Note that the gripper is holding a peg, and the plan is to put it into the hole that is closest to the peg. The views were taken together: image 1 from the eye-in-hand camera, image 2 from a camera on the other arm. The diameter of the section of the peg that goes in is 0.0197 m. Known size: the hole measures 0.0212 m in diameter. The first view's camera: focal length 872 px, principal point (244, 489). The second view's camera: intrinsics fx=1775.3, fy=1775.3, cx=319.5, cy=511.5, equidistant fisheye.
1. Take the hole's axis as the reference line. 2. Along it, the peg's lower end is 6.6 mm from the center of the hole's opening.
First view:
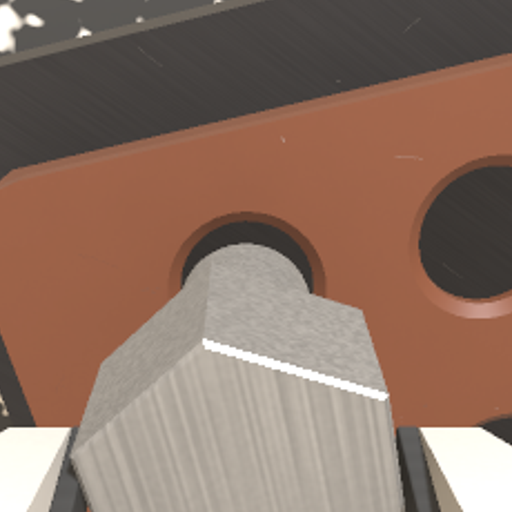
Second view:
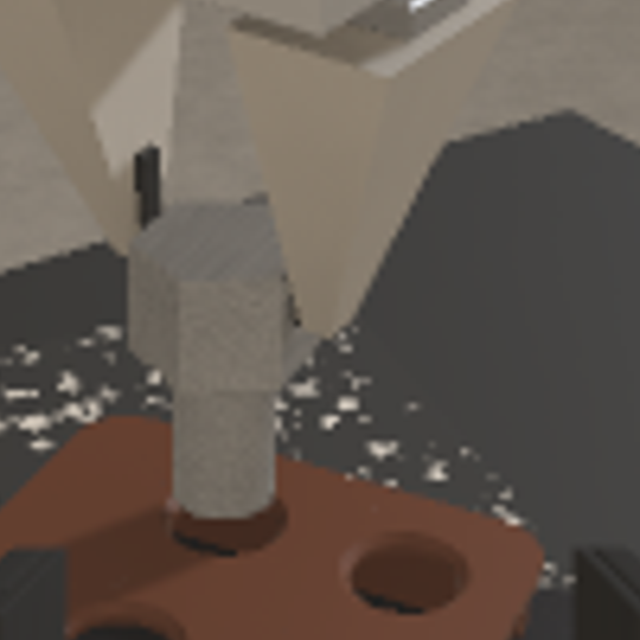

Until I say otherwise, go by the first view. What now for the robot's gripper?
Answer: It's lined up and straight, so slide it straight in.
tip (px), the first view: (245, 308)
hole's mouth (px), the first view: (247, 292)
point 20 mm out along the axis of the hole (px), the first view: (247, 341)
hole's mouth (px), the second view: (224, 516)
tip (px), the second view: (223, 489)
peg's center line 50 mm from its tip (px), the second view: (226, 261)
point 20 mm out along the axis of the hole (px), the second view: (225, 431)
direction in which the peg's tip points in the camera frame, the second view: [-0.04, 0.80, 0.60]
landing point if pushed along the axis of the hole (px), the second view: (222, 516)
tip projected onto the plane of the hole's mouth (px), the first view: (245, 293)
